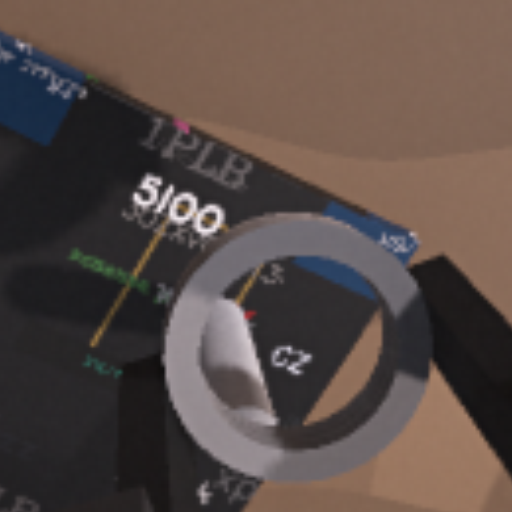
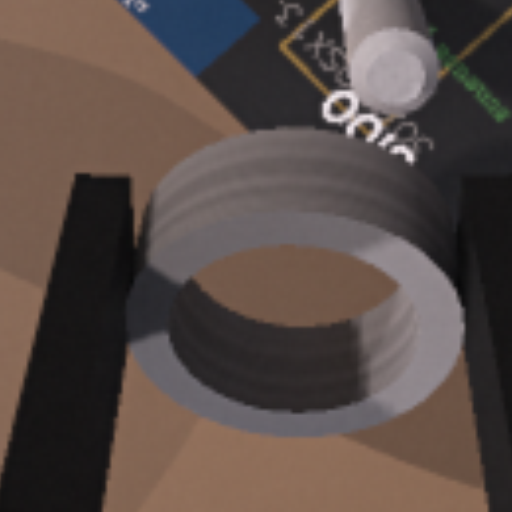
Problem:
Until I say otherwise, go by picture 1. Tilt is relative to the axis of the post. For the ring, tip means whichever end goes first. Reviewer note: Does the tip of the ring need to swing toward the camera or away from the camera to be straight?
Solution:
The tip needs to swing 18° toward the camera.

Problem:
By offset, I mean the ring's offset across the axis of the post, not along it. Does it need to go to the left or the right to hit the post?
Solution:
left

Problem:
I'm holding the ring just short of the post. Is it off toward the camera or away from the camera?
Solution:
It's off toward the camera.

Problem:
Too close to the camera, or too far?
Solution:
Too close.
